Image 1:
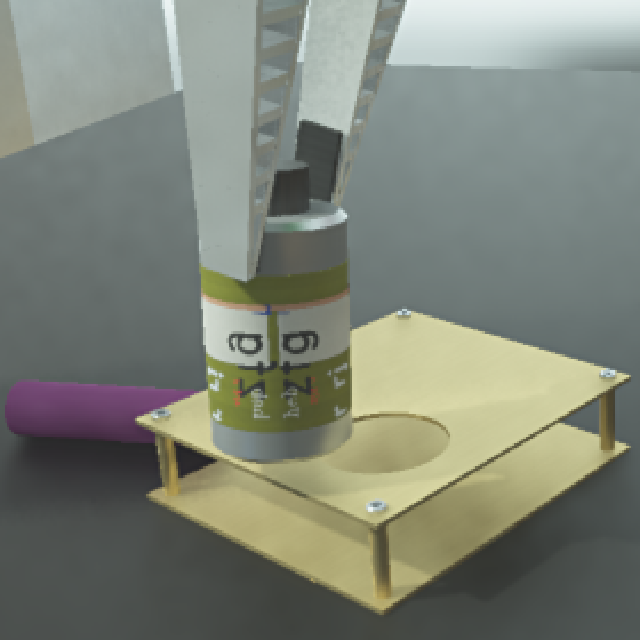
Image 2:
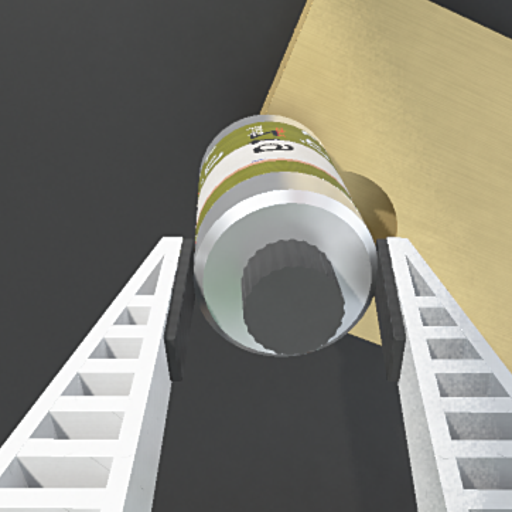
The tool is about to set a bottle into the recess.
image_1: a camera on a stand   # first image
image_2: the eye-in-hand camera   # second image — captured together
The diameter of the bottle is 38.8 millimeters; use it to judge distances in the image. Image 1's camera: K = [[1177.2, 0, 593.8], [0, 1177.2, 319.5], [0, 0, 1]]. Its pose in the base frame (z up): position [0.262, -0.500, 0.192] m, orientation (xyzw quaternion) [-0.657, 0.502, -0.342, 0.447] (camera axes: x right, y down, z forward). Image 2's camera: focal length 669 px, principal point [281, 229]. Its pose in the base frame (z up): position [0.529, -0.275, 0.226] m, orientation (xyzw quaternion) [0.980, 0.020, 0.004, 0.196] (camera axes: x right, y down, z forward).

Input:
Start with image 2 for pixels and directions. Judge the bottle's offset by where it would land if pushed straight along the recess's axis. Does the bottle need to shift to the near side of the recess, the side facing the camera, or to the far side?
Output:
far
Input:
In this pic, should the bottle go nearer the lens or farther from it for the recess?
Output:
Farther
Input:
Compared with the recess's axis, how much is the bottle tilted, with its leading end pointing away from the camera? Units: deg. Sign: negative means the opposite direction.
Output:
-1
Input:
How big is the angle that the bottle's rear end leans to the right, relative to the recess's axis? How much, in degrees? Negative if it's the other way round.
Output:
5
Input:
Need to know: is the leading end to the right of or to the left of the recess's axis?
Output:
Left
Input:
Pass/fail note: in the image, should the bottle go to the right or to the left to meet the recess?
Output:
To the right
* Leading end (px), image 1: [283, 439]
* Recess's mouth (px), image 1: [383, 441]
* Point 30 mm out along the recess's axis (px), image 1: [376, 349]
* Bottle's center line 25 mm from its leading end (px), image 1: [279, 355]
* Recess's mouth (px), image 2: [335, 230]
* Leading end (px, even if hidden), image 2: [265, 177]
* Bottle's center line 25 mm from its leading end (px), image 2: [272, 208]
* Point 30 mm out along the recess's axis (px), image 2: [343, 271]
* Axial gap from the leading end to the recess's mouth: 9 mm
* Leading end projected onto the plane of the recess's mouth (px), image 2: [266, 168]
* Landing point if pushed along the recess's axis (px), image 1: [286, 468]
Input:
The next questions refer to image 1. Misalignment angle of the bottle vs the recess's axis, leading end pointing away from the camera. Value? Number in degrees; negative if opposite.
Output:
-4
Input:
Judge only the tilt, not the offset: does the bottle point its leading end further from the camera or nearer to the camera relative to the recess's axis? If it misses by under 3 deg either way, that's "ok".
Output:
Nearer
